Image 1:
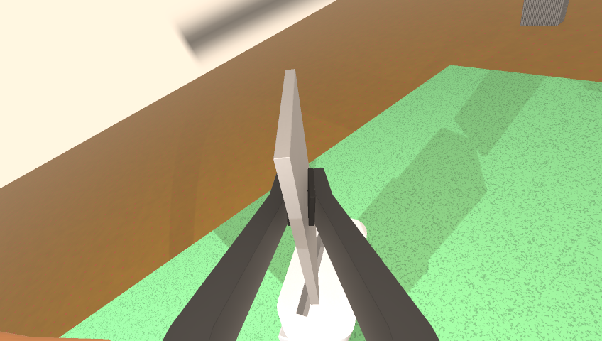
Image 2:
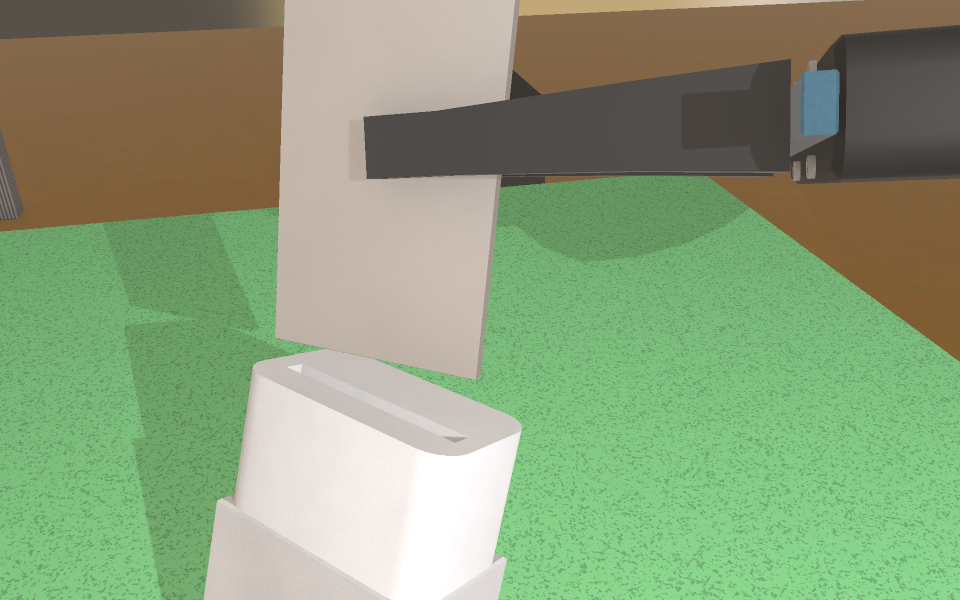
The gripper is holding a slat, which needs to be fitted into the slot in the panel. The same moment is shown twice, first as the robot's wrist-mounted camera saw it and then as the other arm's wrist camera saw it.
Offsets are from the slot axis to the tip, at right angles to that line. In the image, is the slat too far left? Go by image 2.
Yes
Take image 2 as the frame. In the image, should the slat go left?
No
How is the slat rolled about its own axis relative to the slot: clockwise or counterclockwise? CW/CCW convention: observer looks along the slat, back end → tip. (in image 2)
Counterclockwise
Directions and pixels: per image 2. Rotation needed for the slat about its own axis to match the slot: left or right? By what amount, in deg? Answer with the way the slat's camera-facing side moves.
Left, 16 degrees
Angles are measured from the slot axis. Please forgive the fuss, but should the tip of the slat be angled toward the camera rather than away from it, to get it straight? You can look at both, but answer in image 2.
Yes
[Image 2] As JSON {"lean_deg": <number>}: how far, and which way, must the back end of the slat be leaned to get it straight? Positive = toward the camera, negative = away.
{"lean_deg": -4}
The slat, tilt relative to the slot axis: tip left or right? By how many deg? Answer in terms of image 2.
Right, 6 degrees
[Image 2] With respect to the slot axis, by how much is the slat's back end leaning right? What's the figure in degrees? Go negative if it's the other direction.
-6
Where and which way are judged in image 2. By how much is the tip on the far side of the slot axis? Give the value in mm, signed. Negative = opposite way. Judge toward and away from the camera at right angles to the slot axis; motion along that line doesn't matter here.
-0.9
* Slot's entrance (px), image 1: (315, 262)
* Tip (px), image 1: (313, 251)
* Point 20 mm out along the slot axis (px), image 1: (315, 247)
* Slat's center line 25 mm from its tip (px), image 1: (309, 227)
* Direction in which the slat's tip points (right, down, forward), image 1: [0.13, 0.74, 0.67]
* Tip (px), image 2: (375, 356)
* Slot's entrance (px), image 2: (372, 400)
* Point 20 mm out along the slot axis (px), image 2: (384, 334)
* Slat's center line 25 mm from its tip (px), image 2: (380, 271)
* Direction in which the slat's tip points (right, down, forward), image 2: [-0.10, 0.95, 0.29]
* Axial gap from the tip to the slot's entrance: 13.4 mm
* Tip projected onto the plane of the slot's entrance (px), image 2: (367, 400)
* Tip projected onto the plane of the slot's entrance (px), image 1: (313, 261)
